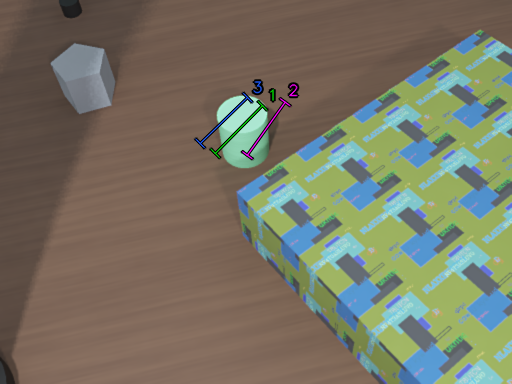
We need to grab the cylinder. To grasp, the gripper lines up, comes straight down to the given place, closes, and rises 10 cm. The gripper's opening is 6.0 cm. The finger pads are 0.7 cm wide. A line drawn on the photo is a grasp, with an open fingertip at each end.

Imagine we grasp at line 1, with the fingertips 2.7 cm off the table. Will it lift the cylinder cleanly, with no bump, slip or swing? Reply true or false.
true
